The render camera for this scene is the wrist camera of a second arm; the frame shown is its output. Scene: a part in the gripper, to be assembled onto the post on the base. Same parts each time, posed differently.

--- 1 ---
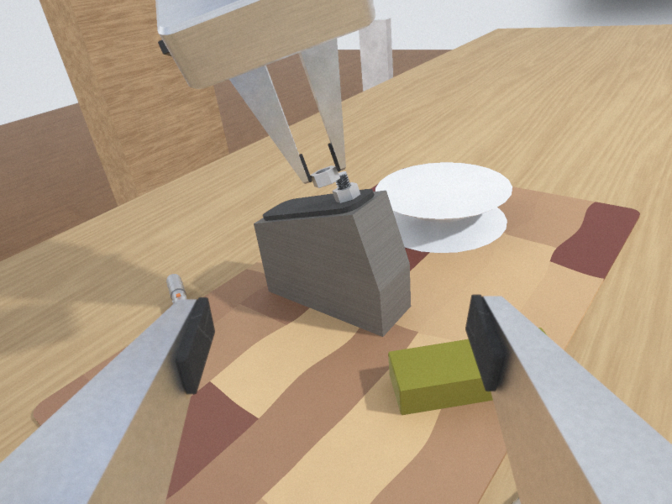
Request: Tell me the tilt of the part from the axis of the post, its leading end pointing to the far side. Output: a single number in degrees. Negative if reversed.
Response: 0
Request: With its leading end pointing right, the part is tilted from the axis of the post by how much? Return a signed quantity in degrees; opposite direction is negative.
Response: +2

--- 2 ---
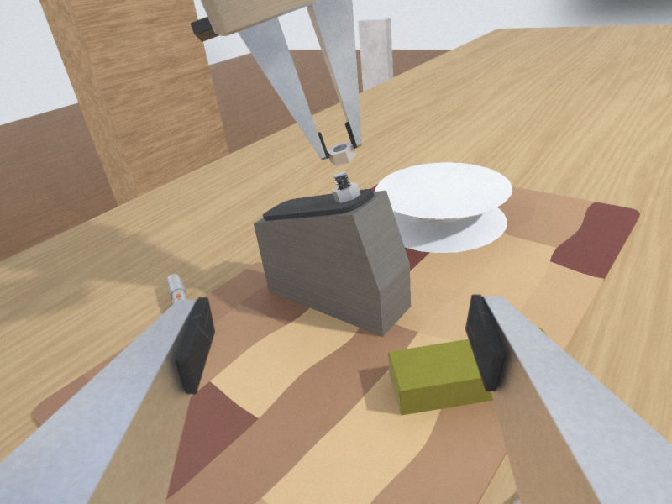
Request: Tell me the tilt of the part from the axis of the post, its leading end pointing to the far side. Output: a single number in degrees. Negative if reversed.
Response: +14
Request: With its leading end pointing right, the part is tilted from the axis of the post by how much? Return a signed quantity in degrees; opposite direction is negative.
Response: 0

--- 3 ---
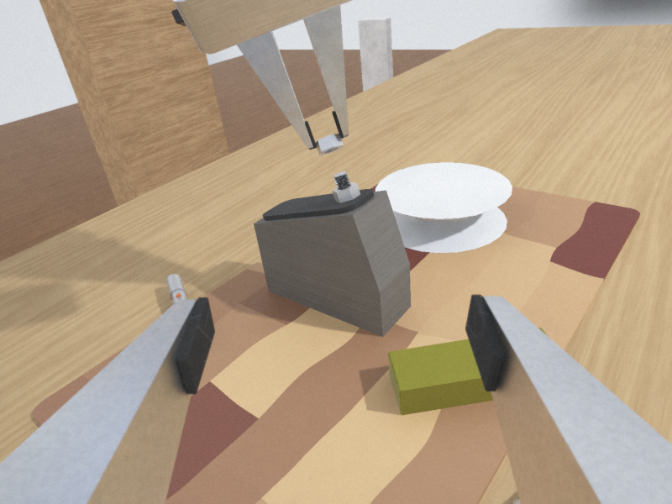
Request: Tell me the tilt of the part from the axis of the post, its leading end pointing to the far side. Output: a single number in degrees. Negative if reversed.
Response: -17
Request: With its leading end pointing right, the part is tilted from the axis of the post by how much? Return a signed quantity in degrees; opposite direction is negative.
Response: 0

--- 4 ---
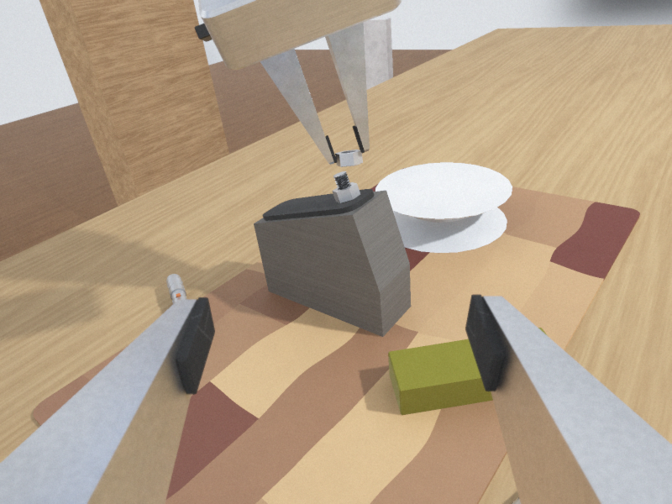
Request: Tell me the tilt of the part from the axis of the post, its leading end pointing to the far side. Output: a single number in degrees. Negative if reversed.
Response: -1
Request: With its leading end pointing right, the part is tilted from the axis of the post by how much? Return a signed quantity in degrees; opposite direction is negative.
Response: -12

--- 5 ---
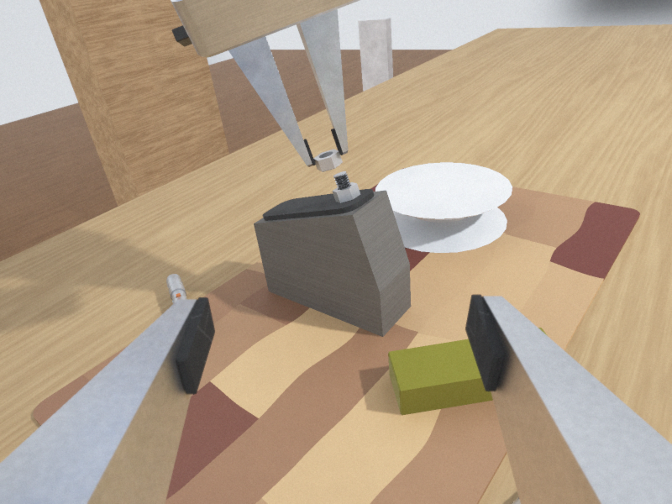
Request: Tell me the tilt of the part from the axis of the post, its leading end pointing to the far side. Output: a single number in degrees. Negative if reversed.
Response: +7
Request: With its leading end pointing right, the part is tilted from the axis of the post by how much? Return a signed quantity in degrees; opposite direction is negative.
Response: 0

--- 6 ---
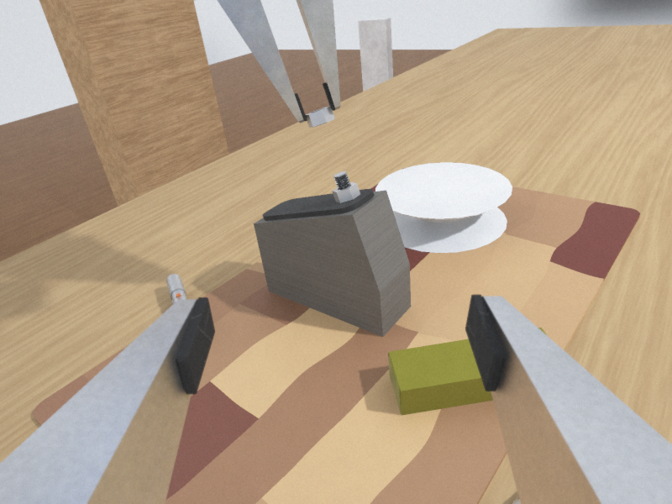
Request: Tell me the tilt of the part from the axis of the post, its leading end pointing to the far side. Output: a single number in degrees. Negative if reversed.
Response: 0
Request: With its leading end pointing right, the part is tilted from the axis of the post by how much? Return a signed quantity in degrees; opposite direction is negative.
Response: 0

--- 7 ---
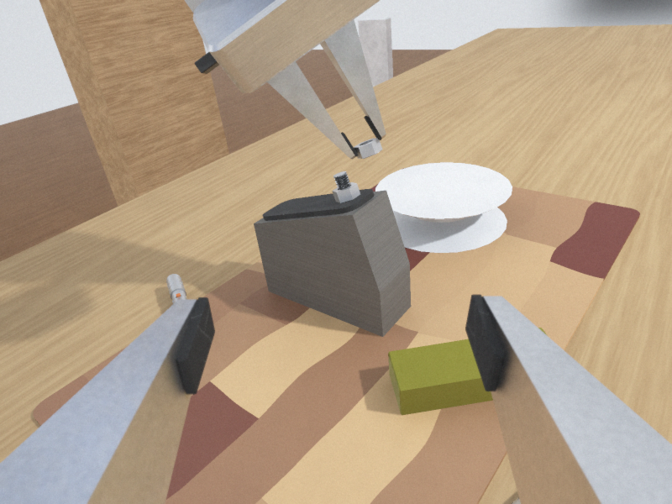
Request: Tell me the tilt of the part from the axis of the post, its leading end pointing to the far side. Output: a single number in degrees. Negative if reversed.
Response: 0
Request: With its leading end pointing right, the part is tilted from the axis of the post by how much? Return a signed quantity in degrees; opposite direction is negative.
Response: +2

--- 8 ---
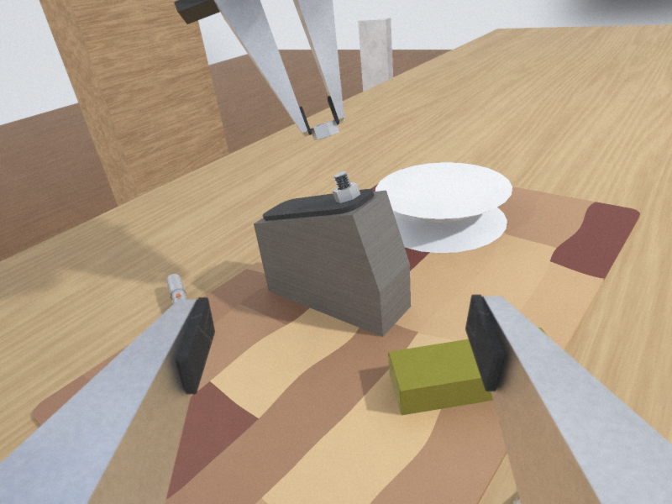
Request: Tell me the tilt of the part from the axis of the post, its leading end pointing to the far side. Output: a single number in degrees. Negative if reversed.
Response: -3
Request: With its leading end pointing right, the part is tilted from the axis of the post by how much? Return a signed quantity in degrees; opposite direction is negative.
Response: 0
